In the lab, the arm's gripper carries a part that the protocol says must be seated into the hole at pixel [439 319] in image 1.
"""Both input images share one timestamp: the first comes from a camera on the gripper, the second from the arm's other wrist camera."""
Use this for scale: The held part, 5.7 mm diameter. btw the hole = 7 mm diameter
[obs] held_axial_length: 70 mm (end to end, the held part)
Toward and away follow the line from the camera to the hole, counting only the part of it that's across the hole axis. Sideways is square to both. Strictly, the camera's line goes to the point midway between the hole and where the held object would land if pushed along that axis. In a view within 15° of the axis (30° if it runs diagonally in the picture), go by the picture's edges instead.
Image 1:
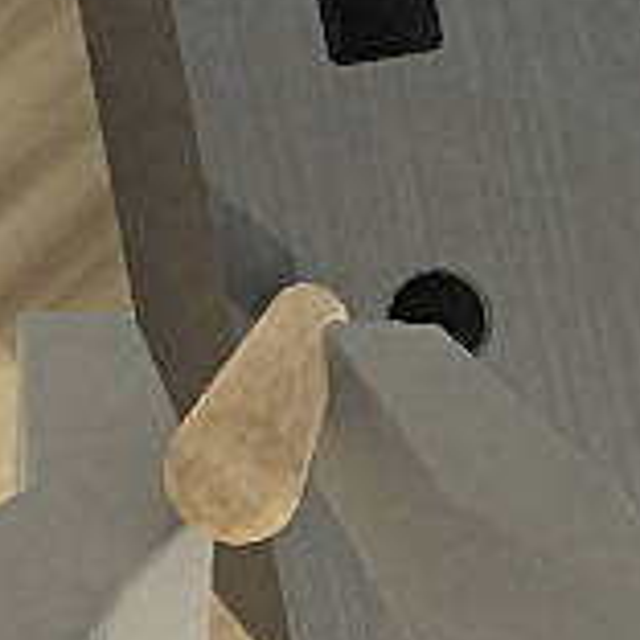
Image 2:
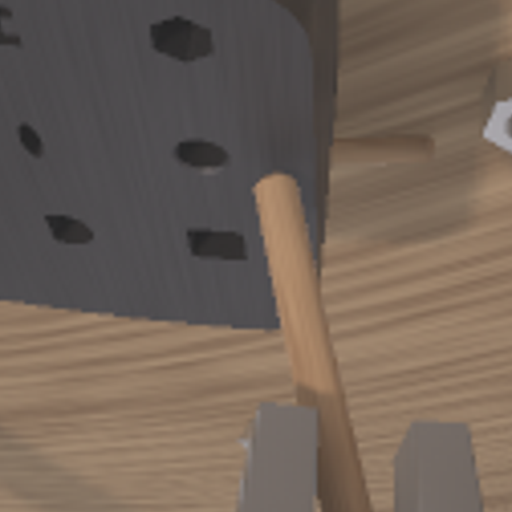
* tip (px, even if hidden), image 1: x=308, y=320
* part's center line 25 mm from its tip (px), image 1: x=289, y=358
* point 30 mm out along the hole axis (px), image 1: x=590, y=373
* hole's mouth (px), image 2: x=201, y=157
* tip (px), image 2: x=274, y=180
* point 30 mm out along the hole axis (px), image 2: x=165, y=359
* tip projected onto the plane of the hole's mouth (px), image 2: x=275, y=169
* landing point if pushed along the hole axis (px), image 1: x=302, y=318
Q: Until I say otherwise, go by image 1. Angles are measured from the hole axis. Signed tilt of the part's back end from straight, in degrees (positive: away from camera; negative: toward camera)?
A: -14.9°
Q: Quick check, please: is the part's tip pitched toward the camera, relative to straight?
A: No
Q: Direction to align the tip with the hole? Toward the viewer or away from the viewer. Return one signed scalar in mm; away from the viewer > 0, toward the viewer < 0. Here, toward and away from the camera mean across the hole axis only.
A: 9.4
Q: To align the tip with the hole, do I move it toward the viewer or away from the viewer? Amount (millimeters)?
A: 9.4 mm away
